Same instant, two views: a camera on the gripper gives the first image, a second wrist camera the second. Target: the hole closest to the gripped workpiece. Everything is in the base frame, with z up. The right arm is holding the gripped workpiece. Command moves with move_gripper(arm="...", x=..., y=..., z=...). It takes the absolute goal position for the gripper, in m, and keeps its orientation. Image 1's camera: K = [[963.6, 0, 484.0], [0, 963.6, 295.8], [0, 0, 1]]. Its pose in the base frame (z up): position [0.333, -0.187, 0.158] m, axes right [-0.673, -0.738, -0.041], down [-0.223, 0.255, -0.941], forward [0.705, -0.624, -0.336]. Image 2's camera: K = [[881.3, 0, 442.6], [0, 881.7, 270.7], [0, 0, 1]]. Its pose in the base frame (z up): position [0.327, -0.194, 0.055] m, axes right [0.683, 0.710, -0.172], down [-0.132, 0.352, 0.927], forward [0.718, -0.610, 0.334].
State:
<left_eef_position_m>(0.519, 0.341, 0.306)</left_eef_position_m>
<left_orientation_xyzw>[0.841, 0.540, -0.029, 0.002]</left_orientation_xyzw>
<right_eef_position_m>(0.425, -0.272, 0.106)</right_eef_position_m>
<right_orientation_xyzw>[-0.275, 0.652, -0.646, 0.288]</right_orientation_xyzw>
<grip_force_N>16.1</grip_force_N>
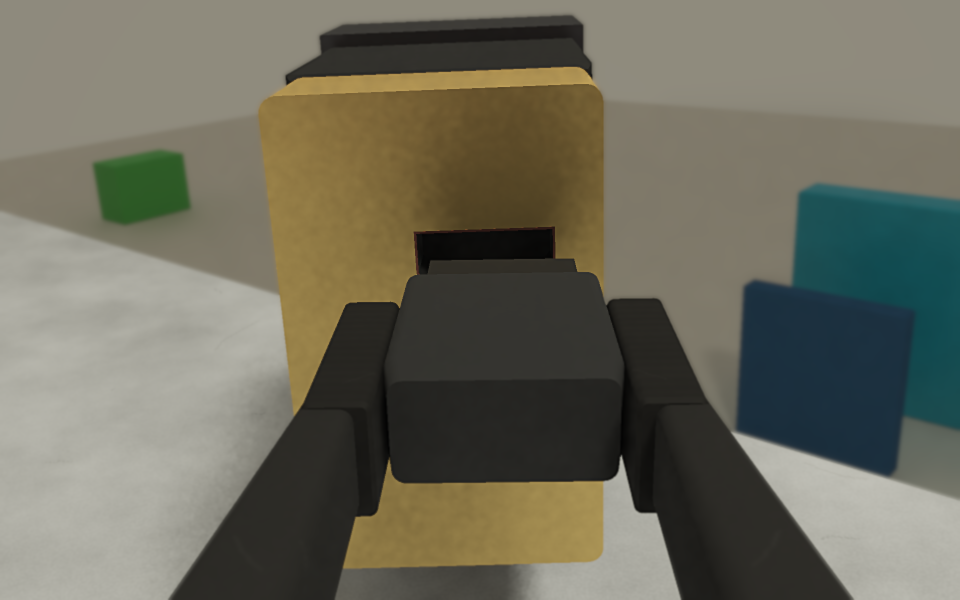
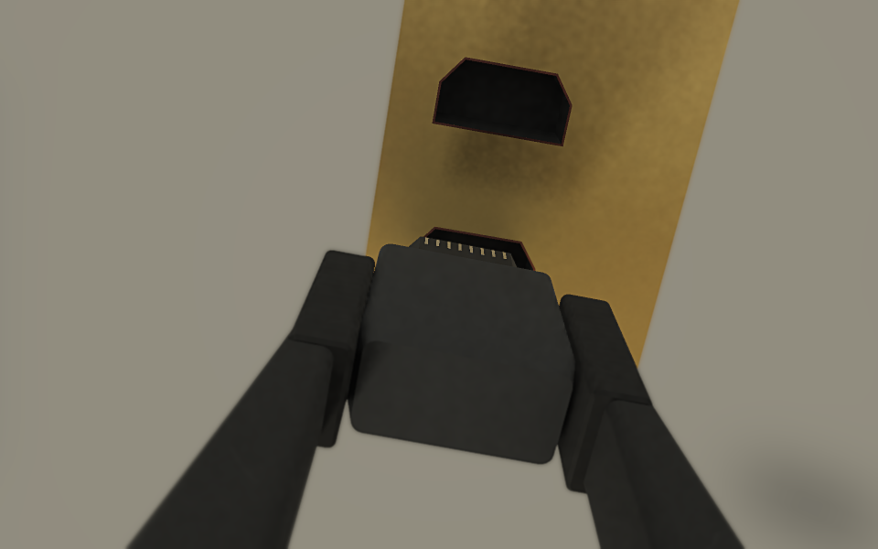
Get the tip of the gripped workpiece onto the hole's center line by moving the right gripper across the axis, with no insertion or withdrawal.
move_gripper(arm="right", x=0.427, y=-0.270, z=0.107)
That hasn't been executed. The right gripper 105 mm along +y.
move_gripper(arm="right", x=0.425, y=-0.167, z=0.106)
